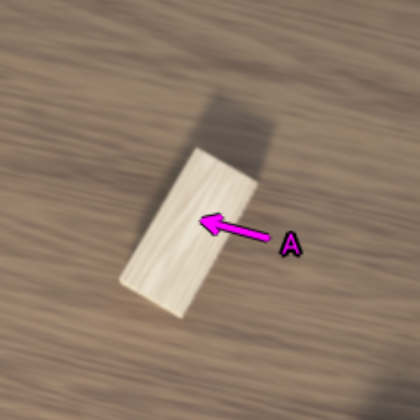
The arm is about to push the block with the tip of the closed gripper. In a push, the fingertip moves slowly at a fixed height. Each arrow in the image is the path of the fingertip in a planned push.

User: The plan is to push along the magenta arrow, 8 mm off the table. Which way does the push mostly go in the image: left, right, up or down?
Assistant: left

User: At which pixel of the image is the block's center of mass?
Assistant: (189, 233)

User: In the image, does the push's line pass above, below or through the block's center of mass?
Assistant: Above it

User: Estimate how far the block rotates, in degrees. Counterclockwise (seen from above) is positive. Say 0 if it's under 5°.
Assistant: 35
